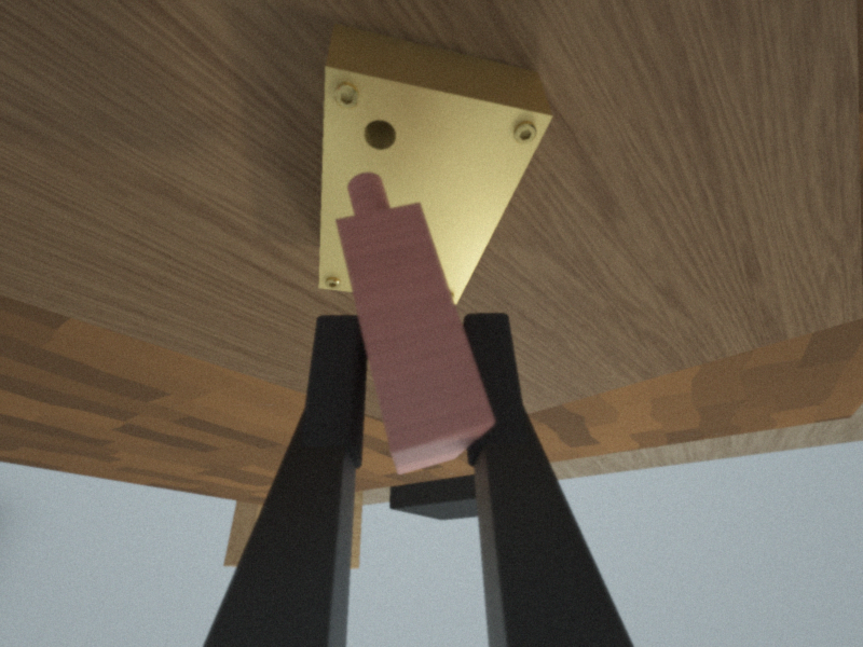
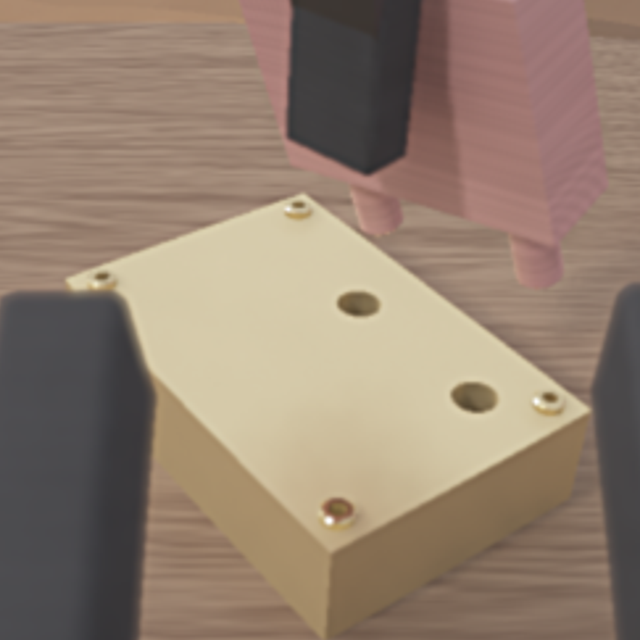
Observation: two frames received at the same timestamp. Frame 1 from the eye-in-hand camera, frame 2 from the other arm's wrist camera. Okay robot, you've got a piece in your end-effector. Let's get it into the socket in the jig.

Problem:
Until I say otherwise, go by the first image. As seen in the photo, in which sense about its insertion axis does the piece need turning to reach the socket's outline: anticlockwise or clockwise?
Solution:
clockwise
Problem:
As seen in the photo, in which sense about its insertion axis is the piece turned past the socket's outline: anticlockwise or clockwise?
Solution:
anticlockwise
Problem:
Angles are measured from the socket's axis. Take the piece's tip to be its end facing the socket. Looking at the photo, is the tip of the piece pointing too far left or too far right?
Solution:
It's pointing too far left.
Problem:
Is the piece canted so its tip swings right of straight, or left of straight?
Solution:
Left
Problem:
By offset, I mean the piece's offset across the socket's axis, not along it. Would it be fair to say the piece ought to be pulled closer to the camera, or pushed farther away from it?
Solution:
pushed
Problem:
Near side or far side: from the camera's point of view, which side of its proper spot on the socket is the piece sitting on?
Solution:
Near side
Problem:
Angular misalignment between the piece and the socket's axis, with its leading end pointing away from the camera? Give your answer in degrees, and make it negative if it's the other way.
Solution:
-7
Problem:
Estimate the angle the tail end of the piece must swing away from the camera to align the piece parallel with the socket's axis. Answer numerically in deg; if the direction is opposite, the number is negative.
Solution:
-7
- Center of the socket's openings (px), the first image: (372, 184)
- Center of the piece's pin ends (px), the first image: (370, 230)
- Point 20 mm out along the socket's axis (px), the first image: (369, 232)
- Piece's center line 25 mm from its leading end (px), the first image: (394, 316)
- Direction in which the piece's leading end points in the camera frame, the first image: [-0.26, -0.89, 0.37]
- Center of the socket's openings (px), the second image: (414, 348)
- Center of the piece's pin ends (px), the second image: (458, 247)
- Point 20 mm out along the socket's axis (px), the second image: (424, 260)
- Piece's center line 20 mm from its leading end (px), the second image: (437, 153)
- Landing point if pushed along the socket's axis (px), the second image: (442, 369)
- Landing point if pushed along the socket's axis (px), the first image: (374, 163)
